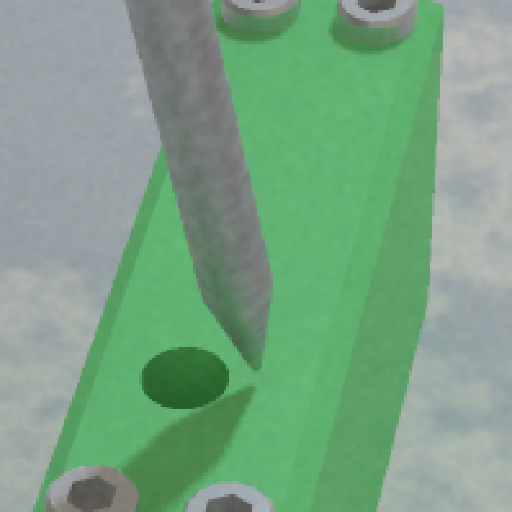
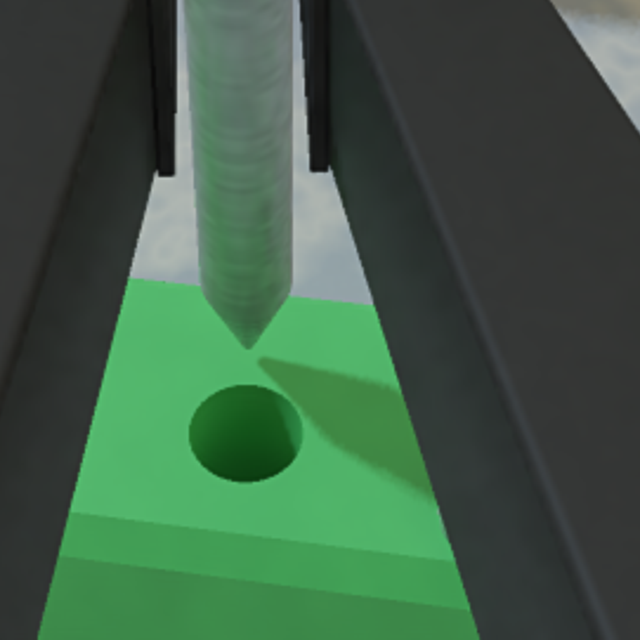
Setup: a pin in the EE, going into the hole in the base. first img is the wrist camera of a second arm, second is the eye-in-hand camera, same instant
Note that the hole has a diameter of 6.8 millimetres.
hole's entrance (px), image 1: [184, 378]
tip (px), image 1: [256, 367]
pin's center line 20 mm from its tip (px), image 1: [205, 157]
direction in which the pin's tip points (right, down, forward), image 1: [0.23, 0.58, 0.78]
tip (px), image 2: [248, 343]
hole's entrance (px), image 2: [245, 432]
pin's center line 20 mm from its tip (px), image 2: [243, 171]
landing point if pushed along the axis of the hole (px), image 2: [248, 356]
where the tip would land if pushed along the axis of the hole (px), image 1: [256, 380]
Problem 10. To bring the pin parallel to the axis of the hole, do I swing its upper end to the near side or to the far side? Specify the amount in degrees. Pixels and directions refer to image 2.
9° to the far side
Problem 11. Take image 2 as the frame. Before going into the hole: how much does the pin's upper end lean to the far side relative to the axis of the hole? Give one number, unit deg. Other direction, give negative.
-9
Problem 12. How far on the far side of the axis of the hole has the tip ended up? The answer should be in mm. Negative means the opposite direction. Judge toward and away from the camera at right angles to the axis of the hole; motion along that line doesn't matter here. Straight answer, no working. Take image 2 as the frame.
+5.5
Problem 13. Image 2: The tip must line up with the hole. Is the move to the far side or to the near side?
near side
